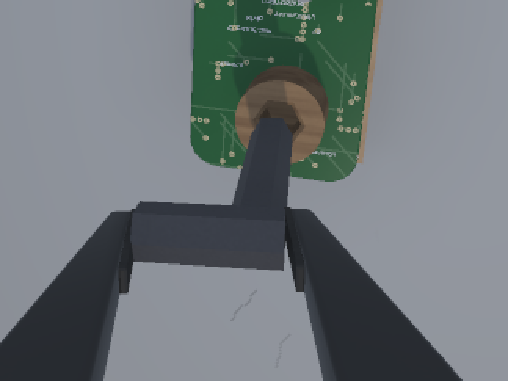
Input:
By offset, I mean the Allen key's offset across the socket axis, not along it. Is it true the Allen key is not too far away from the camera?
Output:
No

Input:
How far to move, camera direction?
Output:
2.5 mm toward the camera.

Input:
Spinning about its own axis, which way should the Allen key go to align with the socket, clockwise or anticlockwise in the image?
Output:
It should go clockwise.

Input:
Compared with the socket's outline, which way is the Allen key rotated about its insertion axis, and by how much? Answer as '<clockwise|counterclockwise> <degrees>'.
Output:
counterclockwise 4

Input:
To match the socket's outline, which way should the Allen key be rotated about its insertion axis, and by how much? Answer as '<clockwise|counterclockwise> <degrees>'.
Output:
clockwise 4

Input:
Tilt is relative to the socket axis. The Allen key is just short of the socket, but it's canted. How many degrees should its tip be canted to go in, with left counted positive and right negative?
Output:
-4°

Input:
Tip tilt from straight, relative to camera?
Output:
6° away from the camera.

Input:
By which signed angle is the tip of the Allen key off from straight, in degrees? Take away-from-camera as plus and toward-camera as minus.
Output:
+6°

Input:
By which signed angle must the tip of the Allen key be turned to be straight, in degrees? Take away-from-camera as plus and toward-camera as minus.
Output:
-6°
